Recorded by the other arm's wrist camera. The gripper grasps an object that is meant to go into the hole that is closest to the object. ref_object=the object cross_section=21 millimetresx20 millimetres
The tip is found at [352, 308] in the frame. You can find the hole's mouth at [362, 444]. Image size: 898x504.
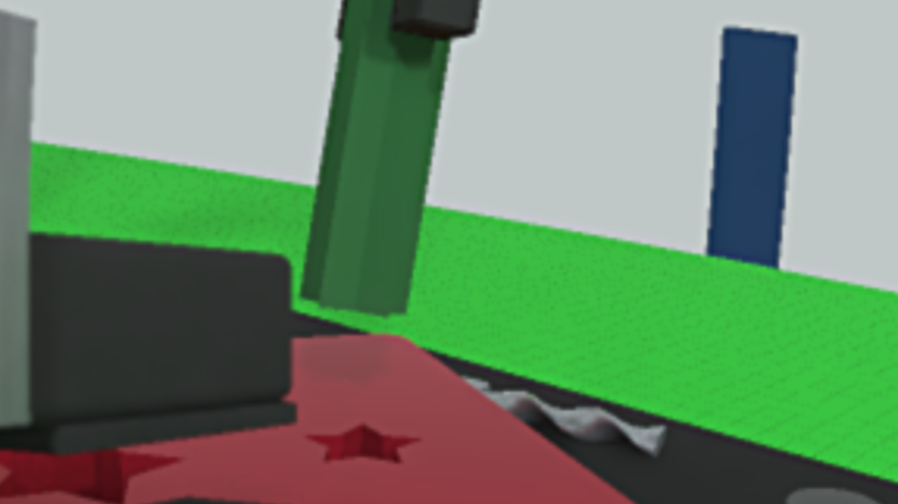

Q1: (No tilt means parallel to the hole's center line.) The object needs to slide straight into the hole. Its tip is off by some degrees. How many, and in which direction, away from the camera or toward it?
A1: 8 degrees, toward the camera.
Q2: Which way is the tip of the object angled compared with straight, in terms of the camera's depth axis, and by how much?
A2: Toward the camera, 8°
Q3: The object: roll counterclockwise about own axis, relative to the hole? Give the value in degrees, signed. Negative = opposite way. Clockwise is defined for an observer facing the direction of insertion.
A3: 1
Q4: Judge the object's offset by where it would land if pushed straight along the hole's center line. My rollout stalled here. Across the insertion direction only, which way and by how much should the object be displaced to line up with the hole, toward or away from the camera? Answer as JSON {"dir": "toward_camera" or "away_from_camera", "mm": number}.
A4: {"dir": "toward_camera", "mm": 6}
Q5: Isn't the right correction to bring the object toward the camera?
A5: Yes
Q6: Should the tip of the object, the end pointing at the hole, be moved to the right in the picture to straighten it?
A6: Yes
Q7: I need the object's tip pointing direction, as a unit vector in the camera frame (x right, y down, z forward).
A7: [-0.16, 0.98, 0.09]
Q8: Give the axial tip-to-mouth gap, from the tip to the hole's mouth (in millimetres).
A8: 25 mm
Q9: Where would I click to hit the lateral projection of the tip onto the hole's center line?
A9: [365, 316]
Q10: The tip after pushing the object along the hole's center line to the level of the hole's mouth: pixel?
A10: [350, 433]
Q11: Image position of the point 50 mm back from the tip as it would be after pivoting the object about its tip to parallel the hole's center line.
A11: [361, 42]
